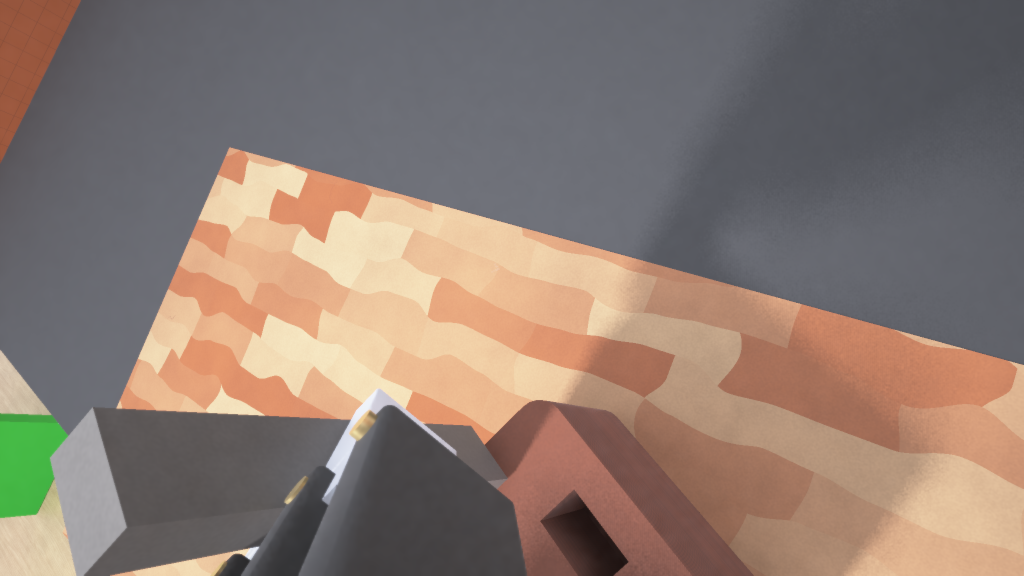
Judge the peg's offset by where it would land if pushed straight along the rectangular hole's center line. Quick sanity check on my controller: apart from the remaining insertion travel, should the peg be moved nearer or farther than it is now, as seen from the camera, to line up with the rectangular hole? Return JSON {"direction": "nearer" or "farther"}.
{"direction": "nearer"}
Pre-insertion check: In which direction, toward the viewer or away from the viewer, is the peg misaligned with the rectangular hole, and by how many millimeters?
Away from the viewer, 25.8 mm
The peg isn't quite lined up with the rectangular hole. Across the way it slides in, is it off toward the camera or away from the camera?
away
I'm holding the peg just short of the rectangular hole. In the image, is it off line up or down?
up
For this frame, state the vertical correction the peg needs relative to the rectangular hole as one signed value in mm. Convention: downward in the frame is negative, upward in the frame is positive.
-24.3 mm
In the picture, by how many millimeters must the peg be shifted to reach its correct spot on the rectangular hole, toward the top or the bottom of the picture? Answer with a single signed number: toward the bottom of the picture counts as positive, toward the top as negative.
+24.3 mm
